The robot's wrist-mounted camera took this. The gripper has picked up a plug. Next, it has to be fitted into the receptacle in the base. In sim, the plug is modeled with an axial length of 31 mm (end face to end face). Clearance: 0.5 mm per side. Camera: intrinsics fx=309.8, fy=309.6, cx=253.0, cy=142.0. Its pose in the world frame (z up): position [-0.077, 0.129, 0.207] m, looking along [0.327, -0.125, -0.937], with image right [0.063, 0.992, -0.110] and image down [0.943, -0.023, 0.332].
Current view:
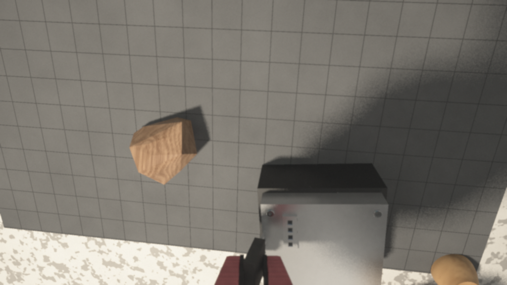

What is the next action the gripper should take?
Tilt the plug's tail end 11° right, pivoting on its leading end. Turn it 4° counterclockwise, as seen from its tail end. Shift the plug 14.5 mm right and 6.1 mm towards the camera. Then push it straight in.
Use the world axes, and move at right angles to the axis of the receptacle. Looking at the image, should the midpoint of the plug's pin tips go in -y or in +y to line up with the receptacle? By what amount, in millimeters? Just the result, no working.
15.0 mm +y
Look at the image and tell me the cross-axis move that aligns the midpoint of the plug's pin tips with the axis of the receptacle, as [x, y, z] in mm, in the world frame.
[-4.8, 15.0, 0.0]
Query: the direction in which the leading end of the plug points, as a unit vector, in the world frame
[0.00, 0.19, -0.98]
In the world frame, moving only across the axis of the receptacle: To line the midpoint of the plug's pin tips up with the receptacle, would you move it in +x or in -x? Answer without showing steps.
-x
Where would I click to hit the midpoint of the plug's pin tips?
[265, 242]
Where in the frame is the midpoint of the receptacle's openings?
[290, 233]
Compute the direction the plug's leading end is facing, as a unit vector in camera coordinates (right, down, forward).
[0.29, -0.33, 0.90]
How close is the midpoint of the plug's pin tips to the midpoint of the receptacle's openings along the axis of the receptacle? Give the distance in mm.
1.7 mm
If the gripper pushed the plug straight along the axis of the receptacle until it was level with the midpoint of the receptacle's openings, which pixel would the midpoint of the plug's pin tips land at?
[265, 240]
